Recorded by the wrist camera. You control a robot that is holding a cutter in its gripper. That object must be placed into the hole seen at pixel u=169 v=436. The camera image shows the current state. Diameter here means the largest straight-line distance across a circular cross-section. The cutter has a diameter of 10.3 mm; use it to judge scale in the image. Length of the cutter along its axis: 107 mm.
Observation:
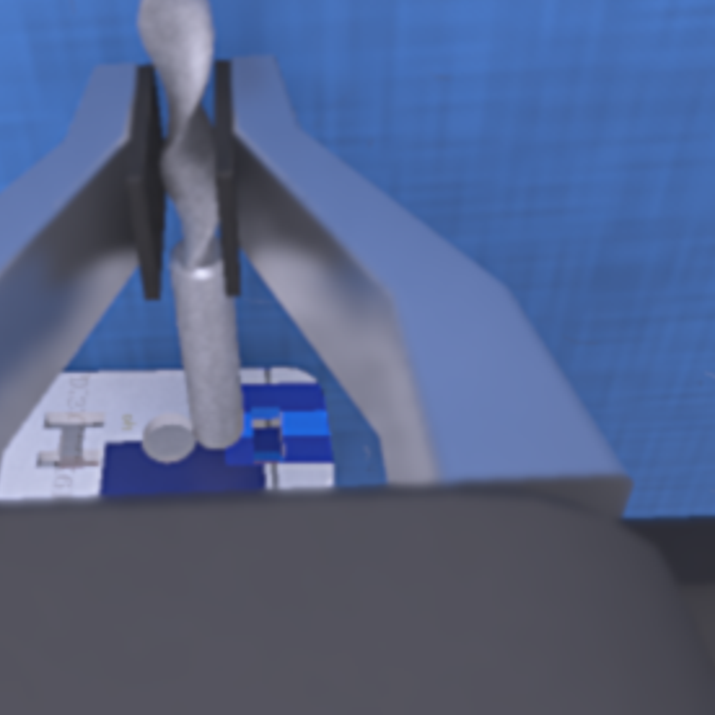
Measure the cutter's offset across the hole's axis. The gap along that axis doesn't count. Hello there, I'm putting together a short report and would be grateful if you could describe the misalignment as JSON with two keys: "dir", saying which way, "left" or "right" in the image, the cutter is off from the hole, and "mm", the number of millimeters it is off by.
{"dir": "right", "mm": 10}
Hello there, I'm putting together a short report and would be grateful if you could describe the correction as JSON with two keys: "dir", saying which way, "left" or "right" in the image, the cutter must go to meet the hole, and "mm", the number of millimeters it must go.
{"dir": "left", "mm": 10}
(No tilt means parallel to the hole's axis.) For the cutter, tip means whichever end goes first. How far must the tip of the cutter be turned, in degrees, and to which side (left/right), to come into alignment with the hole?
2 degrees, left
